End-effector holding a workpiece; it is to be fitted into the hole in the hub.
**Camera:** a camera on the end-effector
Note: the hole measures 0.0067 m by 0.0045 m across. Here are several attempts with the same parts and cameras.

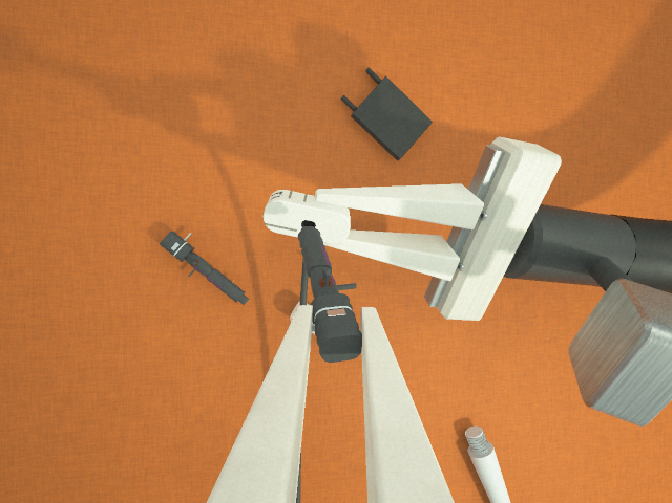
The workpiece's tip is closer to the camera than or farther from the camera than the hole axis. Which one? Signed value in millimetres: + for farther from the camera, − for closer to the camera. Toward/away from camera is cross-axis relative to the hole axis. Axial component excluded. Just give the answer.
-4.1
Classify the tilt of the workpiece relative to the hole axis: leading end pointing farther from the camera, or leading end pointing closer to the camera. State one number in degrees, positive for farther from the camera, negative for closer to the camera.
-2
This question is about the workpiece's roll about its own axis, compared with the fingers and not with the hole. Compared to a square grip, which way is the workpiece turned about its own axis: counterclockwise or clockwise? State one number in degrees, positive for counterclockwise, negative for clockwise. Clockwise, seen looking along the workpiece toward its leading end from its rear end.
0
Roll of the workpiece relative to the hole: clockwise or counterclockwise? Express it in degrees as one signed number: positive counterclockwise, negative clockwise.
12
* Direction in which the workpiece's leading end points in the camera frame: [-0.20, -0.54, 0.82]
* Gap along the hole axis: 13.5 mm

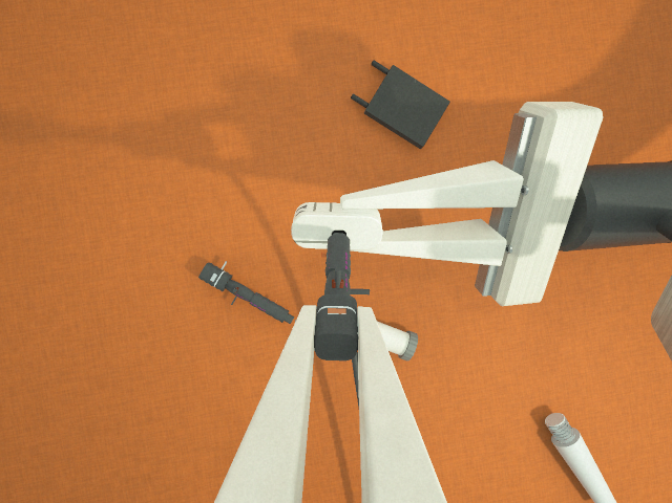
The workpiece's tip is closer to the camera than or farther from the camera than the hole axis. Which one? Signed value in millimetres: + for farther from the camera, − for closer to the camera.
0.0
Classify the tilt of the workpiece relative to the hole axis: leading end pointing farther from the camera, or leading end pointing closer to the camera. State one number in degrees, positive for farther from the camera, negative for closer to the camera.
0
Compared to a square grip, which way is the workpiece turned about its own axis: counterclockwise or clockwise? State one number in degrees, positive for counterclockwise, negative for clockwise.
0
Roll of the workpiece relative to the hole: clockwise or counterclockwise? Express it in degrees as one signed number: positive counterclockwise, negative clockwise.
0
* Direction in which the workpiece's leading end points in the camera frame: [0.02, -0.49, 0.87]
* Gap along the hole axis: 1.9 mm

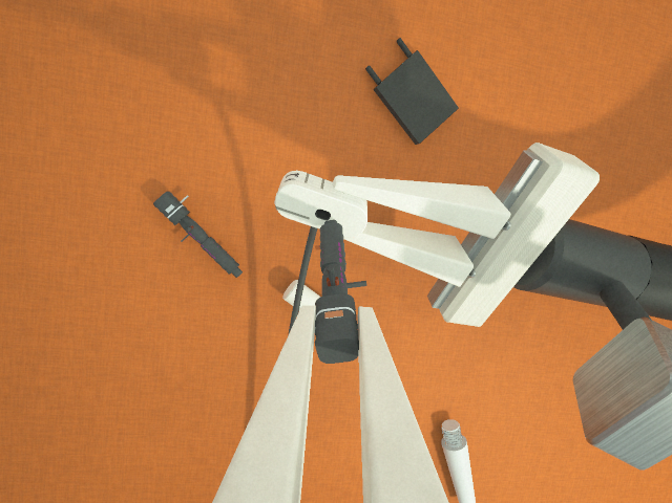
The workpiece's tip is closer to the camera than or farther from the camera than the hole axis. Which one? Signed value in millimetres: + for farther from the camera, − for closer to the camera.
3.9
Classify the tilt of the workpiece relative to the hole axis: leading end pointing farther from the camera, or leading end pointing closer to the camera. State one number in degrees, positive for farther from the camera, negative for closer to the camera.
-1
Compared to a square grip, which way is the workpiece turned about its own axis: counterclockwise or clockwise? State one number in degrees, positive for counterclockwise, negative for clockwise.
9
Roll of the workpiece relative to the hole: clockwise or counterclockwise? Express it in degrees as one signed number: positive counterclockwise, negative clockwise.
28
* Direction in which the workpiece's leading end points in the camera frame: [-0.04, -0.59, 0.81]
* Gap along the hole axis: 0.4 mm

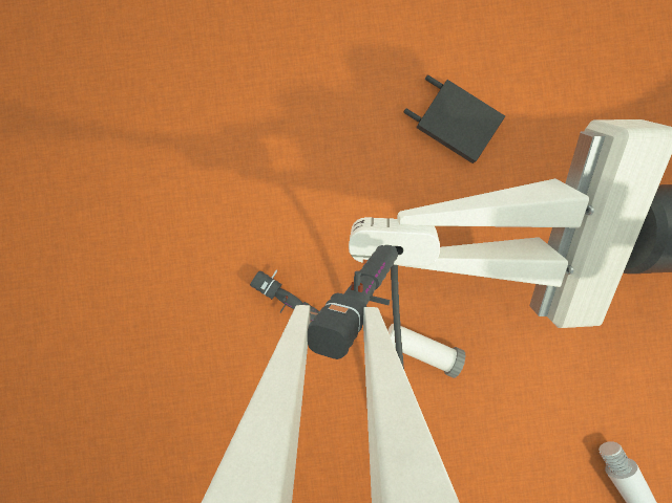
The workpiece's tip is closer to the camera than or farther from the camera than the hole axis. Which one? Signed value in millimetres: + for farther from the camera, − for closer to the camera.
-3.5
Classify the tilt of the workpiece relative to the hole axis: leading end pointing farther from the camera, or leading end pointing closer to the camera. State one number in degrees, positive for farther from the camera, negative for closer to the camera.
5
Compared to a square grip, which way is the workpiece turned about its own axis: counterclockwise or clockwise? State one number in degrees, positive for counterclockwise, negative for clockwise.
-1
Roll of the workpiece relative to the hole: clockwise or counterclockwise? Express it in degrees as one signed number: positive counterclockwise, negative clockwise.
-1
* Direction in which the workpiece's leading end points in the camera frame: [0.38, -0.39, 0.84]
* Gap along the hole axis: 4.7 mm

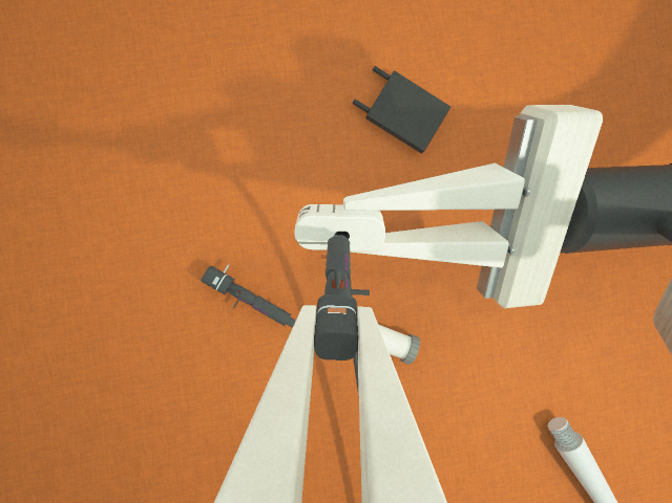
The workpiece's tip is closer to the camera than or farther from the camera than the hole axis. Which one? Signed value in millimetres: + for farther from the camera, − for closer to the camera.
0.2
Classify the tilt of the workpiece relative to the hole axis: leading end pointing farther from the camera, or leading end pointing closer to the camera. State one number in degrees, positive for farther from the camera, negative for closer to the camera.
0
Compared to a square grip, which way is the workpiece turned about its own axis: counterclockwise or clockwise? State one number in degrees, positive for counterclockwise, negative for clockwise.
0
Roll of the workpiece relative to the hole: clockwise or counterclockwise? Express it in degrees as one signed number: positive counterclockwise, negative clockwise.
0
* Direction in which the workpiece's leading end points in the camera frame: [0.02, -0.47, 0.88]
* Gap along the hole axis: 2.8 mm

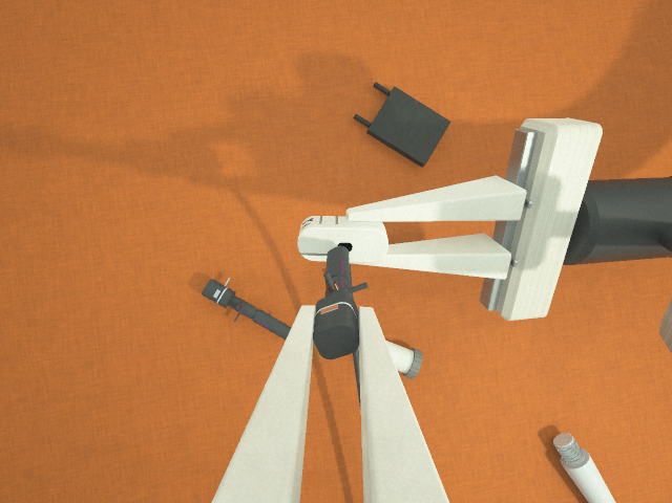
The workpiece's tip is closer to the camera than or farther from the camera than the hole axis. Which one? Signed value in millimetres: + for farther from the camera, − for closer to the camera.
1.6
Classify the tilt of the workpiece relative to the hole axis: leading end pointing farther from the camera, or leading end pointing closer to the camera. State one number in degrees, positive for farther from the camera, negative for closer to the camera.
4
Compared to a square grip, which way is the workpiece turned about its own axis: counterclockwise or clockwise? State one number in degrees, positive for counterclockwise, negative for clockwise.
23
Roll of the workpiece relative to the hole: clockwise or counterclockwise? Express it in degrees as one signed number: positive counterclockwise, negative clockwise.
23
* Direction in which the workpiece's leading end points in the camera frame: [0.01, -0.38, 0.92]
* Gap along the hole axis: 0.3 mm

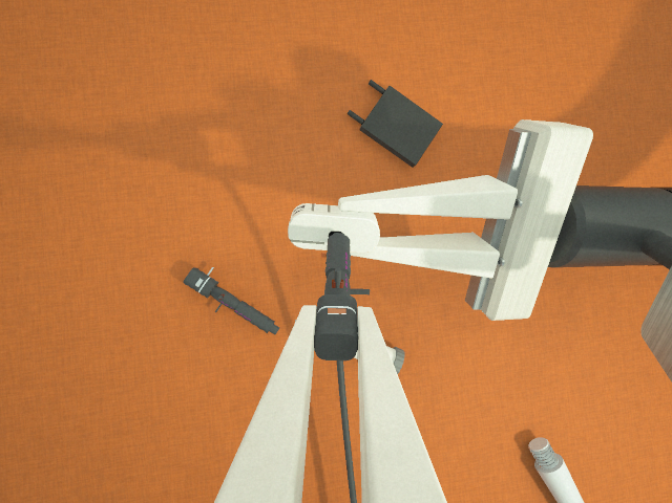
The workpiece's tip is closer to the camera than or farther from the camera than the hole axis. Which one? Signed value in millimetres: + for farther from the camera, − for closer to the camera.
0.2
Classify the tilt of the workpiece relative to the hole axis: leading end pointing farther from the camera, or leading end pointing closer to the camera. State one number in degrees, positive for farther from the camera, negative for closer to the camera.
-4
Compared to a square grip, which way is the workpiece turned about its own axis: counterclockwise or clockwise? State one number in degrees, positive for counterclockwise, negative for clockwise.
0
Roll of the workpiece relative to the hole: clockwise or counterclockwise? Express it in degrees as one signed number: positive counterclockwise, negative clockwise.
4
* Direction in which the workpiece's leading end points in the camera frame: [0.02, -0.49, 0.87]
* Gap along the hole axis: 0.3 mm

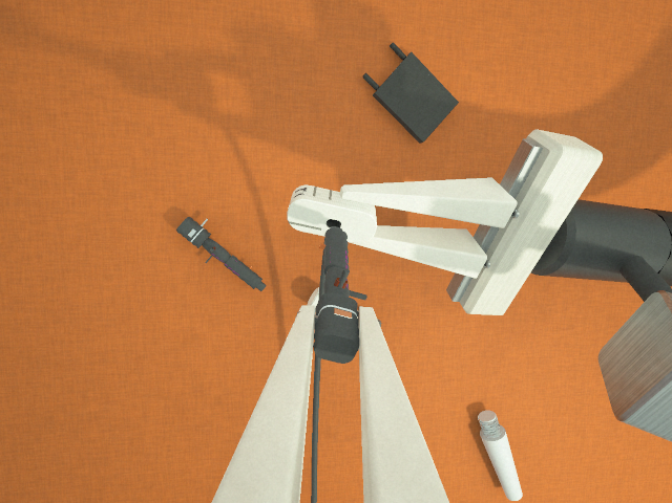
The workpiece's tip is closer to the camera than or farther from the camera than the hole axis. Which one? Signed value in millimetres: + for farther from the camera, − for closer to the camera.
-0.1
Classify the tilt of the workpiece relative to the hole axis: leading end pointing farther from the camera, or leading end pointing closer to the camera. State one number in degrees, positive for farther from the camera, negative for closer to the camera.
2
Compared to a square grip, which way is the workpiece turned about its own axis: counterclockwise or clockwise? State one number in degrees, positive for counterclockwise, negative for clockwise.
-19
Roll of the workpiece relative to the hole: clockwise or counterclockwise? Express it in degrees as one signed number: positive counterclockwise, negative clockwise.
-7
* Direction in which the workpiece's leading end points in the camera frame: [0.00, -0.54, 0.84]
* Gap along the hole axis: 5.8 mm
